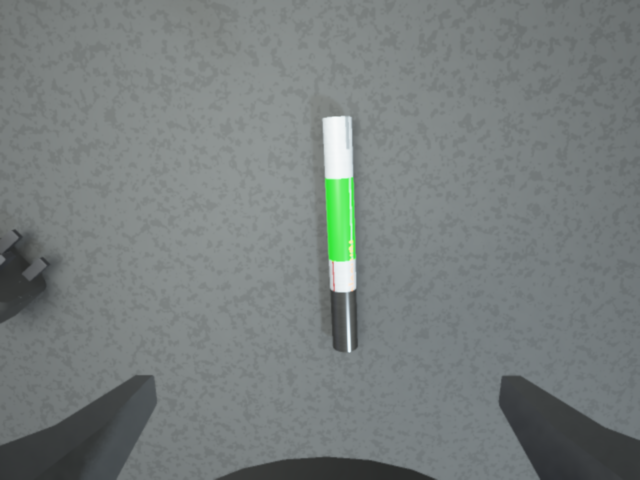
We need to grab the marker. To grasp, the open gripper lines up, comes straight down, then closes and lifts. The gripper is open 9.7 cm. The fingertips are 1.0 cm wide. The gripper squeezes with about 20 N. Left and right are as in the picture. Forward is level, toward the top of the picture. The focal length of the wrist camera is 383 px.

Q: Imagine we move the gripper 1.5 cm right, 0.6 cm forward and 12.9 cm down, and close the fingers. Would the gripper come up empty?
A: No

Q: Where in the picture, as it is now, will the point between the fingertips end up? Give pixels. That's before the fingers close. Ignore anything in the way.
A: (351, 248)
